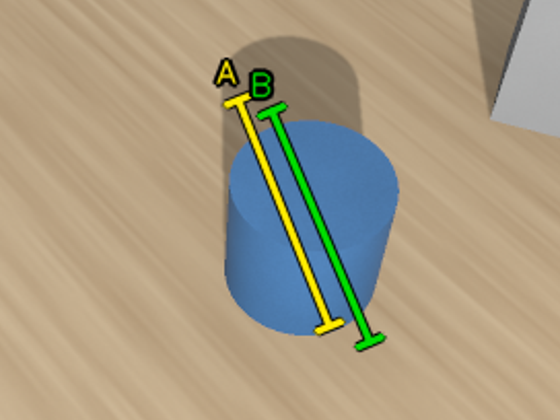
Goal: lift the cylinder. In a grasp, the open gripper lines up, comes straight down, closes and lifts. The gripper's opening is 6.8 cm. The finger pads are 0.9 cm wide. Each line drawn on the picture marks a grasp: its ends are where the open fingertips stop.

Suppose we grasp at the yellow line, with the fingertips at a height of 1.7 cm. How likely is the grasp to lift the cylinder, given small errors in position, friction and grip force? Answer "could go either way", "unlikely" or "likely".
likely
